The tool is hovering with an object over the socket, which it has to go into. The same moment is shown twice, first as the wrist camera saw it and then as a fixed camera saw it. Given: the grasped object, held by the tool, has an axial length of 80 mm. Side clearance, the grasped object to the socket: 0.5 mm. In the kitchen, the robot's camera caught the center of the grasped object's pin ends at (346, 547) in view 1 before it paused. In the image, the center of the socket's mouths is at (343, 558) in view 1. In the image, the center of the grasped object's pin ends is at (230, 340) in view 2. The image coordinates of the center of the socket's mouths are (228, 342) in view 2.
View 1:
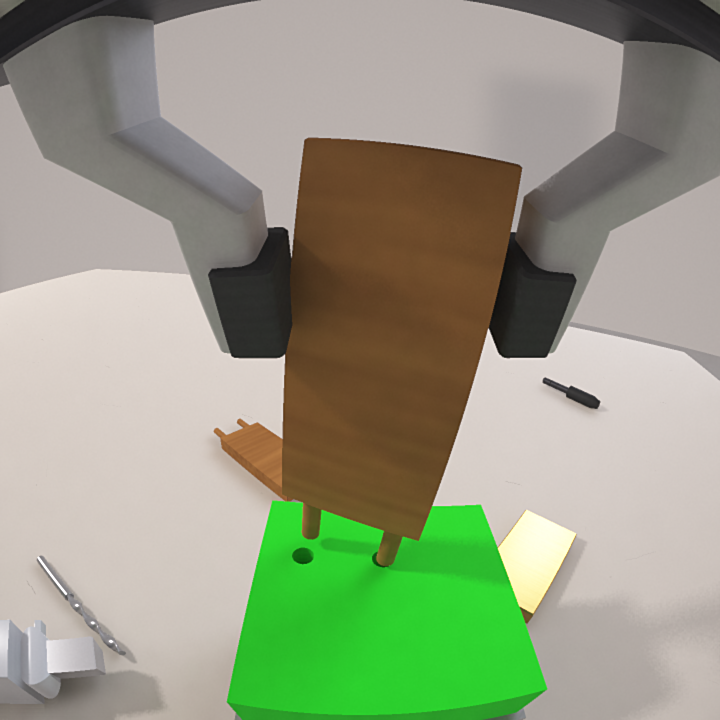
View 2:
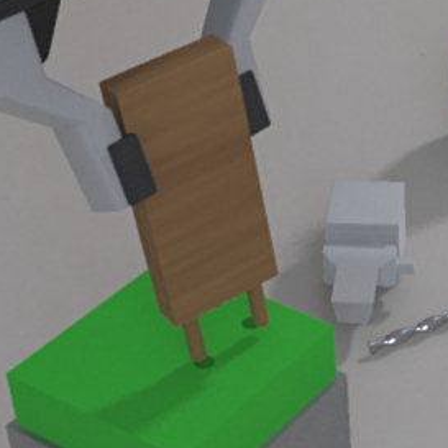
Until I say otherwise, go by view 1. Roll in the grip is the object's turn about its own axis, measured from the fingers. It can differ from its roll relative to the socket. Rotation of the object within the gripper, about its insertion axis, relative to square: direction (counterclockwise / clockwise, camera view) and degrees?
clockwise, 18.3°
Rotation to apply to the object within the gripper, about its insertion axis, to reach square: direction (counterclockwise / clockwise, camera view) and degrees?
counterclockwise, 18.3°
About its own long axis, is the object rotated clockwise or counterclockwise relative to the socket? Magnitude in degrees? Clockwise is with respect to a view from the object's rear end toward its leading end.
Clockwise, 19.0 degrees
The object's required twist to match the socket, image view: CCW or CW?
CCW
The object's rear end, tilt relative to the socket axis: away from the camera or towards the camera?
Towards
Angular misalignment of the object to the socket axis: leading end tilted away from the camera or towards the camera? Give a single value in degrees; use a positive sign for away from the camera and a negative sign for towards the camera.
3.5
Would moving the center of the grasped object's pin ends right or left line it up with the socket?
Left
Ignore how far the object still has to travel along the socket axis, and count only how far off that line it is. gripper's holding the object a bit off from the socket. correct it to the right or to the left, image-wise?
to the left
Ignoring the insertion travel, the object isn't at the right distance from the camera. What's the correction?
Bring it closer to the camera.
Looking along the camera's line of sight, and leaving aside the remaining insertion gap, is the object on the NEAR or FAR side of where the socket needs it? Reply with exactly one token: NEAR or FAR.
FAR
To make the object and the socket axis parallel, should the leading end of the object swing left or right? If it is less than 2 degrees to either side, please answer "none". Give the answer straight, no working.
Right
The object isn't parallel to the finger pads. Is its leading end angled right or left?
Left
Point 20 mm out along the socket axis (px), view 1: (346, 497)
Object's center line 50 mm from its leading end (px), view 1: (381, 350)
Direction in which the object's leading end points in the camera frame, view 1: [-0.13, 0.90, 0.42]
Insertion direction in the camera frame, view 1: [-0.06, 0.93, 0.36]
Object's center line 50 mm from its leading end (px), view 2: (192, 176)
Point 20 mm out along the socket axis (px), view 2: (221, 278)
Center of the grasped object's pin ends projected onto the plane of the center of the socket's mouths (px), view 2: (231, 346)
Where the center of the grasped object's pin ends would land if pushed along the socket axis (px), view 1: (346, 552)
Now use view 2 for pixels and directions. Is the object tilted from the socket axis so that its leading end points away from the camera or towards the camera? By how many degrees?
Away, 0.4 degrees
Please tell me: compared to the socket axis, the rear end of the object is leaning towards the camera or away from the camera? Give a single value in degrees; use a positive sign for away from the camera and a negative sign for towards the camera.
-0.4
